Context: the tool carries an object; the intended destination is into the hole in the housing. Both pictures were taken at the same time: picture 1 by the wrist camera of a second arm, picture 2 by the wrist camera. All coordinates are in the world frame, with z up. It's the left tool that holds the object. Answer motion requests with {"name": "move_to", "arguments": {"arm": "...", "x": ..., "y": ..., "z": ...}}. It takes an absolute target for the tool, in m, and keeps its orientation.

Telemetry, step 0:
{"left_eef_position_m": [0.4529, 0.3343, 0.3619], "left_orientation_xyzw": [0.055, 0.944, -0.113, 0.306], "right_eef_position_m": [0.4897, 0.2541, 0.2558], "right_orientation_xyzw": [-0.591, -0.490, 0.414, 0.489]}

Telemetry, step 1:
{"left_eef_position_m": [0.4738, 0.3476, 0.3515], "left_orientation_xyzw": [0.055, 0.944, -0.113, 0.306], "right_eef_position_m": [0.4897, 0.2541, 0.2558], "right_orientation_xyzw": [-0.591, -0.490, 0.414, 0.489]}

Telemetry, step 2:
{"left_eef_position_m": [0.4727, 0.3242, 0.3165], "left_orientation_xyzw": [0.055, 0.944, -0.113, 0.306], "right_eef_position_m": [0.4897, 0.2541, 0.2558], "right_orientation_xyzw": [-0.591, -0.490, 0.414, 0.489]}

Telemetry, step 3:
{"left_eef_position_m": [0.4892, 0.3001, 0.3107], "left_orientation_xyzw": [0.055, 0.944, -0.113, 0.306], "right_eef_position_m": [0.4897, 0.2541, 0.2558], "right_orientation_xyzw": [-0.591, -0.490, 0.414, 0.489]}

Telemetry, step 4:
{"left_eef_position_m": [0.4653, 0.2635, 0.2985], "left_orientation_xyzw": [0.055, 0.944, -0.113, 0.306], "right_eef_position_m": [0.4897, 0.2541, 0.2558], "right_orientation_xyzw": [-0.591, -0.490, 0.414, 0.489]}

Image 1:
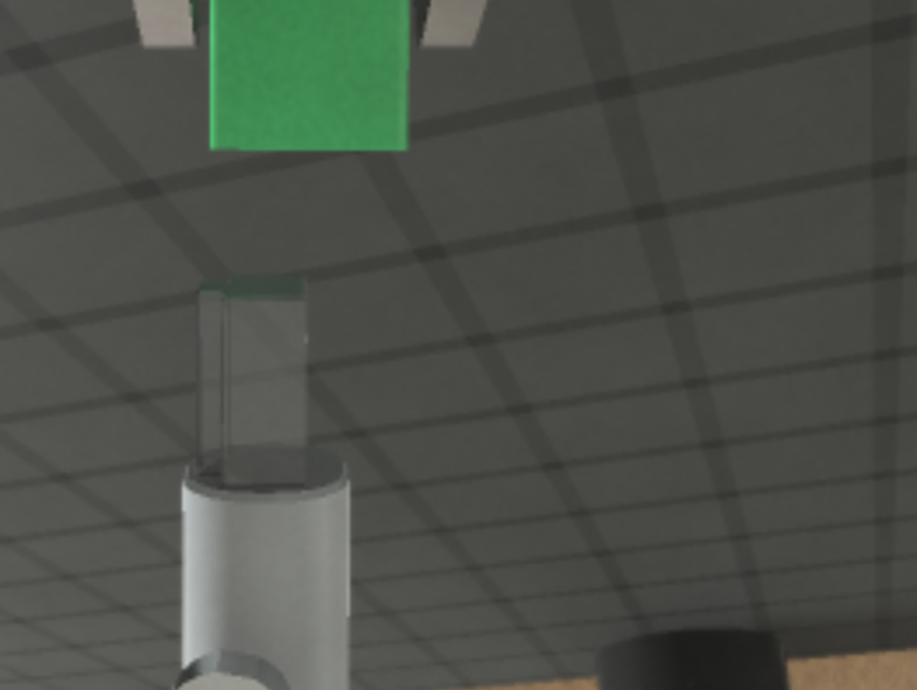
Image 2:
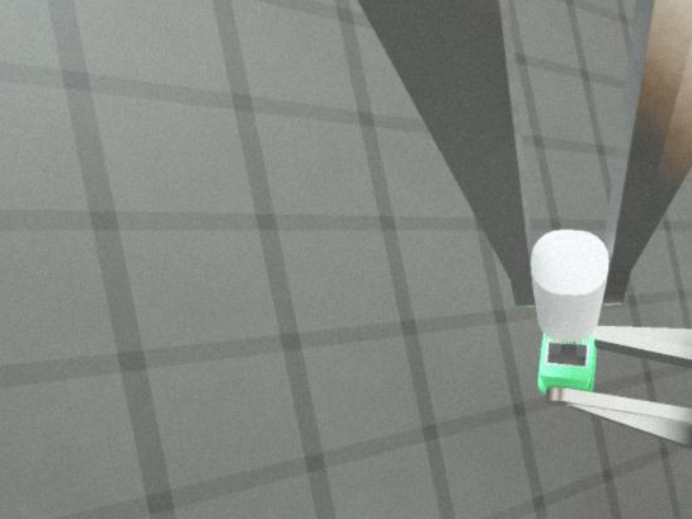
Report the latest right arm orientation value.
[-0.591, -0.490, 0.414, 0.489]
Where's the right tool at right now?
[0.4897, 0.2541, 0.2558]
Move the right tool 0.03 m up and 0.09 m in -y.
{"name": "move_to", "arguments": {"arm": "right", "x": 0.4897, "y": 0.1641, "z": 0.2858}}
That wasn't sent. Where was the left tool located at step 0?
[0.4529, 0.3343, 0.3619]
